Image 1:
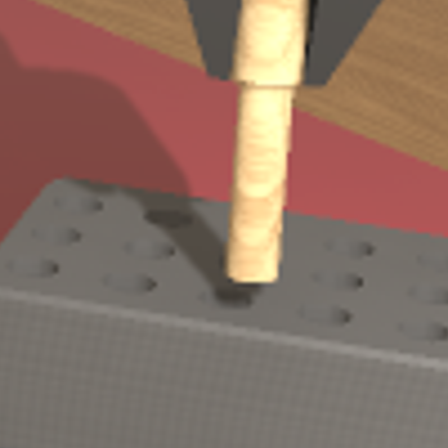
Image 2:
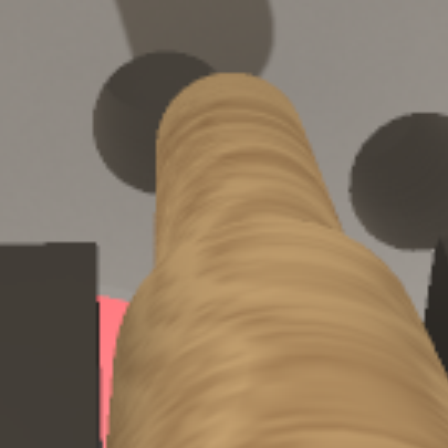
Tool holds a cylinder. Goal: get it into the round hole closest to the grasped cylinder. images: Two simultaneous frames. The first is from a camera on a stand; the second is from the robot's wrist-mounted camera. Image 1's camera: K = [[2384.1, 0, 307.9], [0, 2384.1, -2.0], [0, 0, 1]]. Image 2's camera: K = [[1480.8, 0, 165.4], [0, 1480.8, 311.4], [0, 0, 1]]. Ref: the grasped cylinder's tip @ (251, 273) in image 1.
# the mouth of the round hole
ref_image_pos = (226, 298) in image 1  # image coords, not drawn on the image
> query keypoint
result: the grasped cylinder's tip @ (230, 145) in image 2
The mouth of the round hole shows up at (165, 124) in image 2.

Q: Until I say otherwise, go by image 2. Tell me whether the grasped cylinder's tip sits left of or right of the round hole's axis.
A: right
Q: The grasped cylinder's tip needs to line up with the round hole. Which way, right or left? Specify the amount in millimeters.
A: left, 5.5 mm
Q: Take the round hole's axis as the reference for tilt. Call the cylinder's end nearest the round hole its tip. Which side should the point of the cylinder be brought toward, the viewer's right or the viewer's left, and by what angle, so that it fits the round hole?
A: The viewer's left, 2°
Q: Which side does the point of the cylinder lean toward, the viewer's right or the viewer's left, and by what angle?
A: The viewer's right, 2°
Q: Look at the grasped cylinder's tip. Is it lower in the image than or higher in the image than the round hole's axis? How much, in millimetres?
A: lower, 0.3 mm
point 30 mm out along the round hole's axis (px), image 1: (239, 185)
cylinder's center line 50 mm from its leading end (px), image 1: (266, 82)
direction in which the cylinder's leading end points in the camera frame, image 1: [-0.08, 0.96, 0.26]
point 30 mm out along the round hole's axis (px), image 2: (180, 215)
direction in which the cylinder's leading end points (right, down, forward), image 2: [0.00, -0.35, 0.94]
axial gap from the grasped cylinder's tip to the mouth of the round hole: 7.3 mm
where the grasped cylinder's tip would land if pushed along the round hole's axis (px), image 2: (224, 127)
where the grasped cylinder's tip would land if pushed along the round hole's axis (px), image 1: (248, 300)
